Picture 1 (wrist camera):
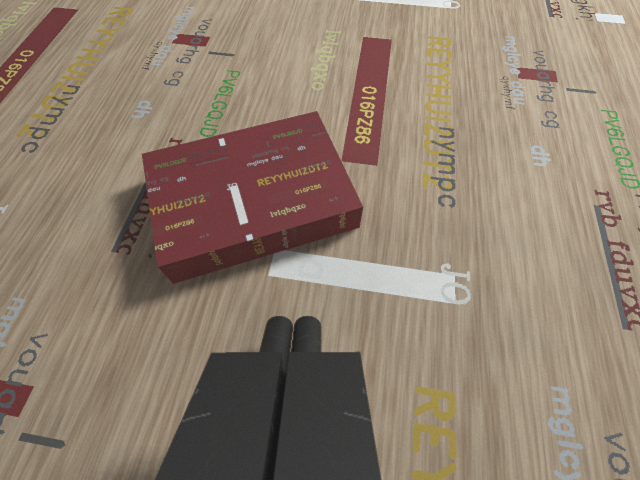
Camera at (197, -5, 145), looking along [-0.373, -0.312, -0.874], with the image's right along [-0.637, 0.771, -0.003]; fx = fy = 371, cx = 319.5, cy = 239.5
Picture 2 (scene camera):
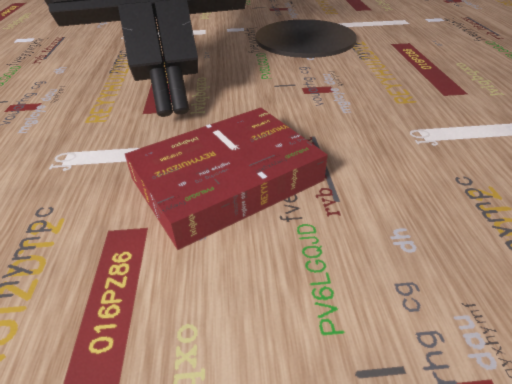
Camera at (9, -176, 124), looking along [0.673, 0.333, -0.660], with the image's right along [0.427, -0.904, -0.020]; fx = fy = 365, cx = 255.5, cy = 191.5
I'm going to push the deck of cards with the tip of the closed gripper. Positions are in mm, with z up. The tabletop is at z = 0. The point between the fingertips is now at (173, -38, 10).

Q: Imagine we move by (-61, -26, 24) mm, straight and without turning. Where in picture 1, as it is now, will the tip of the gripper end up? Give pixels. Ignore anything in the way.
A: (342, 151)

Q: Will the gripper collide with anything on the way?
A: No.

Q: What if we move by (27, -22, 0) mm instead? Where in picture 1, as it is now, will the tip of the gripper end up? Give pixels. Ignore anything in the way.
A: (198, 343)

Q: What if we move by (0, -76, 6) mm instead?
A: (157, 207)
